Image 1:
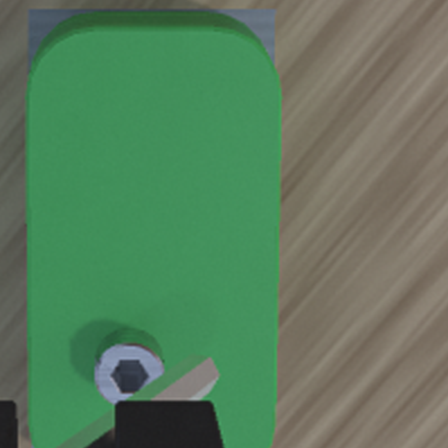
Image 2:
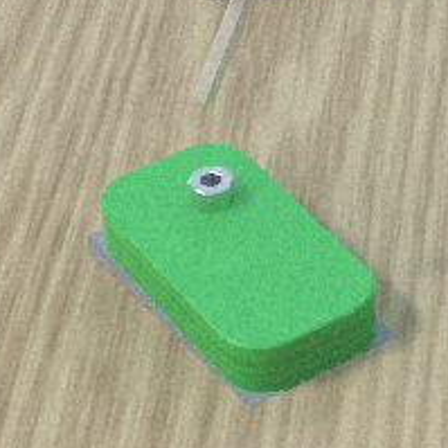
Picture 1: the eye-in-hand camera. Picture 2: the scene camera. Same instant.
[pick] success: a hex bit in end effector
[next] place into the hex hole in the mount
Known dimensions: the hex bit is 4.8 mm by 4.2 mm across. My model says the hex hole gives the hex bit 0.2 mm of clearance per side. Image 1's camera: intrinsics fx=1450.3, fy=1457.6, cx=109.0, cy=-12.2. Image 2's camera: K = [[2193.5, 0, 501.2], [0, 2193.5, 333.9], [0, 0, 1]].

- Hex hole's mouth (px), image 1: [129, 377]
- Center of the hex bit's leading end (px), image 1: [201, 372]
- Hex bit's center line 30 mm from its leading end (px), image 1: [109, 440]
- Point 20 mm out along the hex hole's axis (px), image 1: [131, 441]
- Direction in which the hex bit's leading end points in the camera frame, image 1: [0.36, 0.02, 0.93]
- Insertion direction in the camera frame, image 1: [0.00, -0.15, 0.99]
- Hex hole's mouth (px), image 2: [210, 179]
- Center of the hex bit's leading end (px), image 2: [203, 98]
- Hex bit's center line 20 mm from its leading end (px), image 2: [234, 19]
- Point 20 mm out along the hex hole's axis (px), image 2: [203, 107]
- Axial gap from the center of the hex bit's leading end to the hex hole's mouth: 35.6 mm
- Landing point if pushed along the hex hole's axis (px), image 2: [217, 229]
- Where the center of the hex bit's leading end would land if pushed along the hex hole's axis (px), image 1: [185, 269]

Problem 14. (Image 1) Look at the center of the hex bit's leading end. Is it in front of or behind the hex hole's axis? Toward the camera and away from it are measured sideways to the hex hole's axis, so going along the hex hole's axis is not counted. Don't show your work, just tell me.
In front

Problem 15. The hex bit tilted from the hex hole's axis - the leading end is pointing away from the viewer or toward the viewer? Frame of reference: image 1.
Away

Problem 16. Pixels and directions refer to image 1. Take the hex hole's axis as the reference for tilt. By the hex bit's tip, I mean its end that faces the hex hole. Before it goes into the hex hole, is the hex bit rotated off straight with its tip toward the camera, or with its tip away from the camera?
It's rotated with its tip away from the camera.

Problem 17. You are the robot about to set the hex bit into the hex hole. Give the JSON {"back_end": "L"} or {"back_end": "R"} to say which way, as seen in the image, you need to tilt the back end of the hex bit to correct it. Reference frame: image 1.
{"back_end": "R"}
